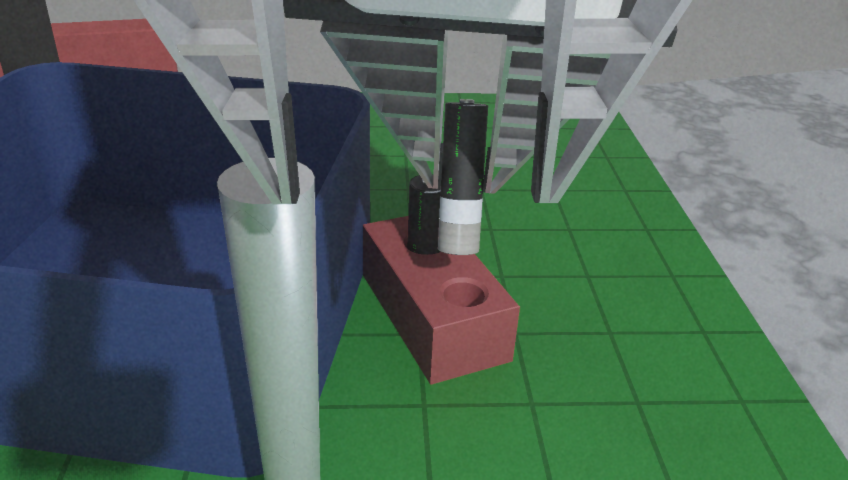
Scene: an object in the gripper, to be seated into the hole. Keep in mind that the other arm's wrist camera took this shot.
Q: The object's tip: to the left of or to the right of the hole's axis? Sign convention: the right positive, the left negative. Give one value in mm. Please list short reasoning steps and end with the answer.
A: Tip at (458,250), hole at (464,291)
Gap along the axis ≈ 18.4 mm
Pushed straight in, it lands at (455,293)
Its miss has a component of 9.1 px to the left
Scale that way ≈ 2.79 px/mm
Offset = 9.1 / 2.79 = 3.3 mm
Answer: -3.3
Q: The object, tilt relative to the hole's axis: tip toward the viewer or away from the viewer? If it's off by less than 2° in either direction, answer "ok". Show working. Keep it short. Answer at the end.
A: If it were straight, the object would be seen about 56° from end-on
It's seen about 77° from end-on
Its top leans 77 - 56 = 21° away from the viewer, so its tip points toward the viewer
Answer: Toward
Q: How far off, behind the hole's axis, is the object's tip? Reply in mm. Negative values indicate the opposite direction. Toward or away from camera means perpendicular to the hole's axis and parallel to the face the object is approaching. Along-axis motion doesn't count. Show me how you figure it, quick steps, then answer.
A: Tip at (458,250), hole at (464,291)
Gap along the axis ≈ 18.4 mm
Pushed straight in, it lands at (455,293)
Its miss has a component of 2.1 px toward the viewer
Scale that way ≈ 1.69 px/mm
Offset = 2.1 / 1.69 = 1.2 mm
Answer: -1.2
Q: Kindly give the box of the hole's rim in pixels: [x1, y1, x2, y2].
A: [443, 279, 484, 304]
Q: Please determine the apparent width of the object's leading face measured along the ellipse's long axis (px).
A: 41
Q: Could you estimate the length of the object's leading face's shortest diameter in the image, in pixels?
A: 9
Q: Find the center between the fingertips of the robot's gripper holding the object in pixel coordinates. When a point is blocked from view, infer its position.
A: (461,186)
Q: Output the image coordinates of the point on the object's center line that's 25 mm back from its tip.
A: (462,178)
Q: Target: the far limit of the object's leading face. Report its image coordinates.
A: (458,246)
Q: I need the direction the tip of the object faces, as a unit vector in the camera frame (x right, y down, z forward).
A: [-0.05, 0.98, 0.21]
